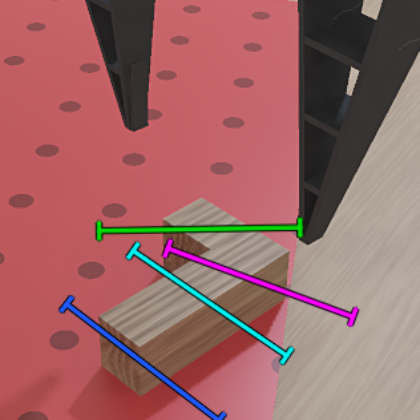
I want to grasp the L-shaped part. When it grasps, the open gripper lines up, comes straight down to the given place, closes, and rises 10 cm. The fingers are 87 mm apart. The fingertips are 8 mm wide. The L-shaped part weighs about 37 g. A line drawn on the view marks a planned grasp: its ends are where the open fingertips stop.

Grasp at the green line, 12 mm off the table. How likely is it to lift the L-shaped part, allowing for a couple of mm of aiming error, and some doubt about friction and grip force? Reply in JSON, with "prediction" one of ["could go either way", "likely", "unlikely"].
{"prediction": "unlikely"}
